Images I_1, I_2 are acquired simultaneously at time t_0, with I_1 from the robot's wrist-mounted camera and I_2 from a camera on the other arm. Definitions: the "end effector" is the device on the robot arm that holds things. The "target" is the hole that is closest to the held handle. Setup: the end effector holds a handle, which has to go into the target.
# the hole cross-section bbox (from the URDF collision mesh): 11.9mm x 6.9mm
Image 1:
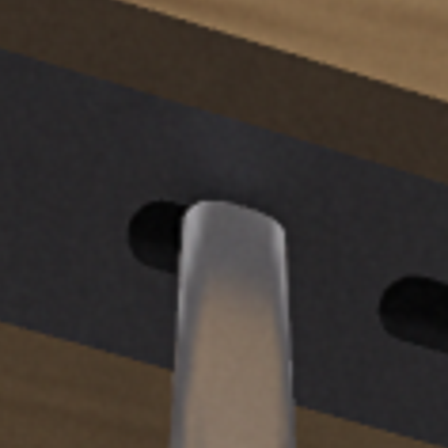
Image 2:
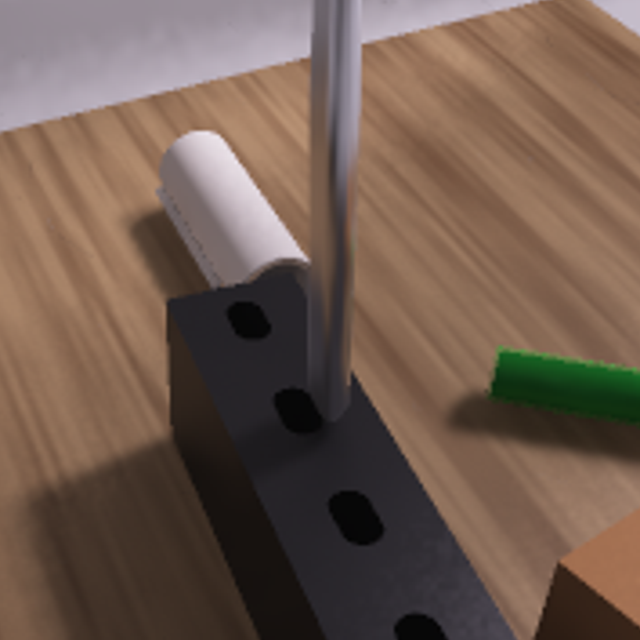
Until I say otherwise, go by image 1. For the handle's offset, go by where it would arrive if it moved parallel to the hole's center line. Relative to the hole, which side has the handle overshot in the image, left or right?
Right
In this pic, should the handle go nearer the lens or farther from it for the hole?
Farther
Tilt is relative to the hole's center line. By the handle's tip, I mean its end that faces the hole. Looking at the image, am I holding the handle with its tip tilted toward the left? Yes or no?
No
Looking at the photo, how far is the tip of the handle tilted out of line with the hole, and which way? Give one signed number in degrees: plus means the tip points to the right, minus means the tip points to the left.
2.1°
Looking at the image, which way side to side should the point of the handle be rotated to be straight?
Left
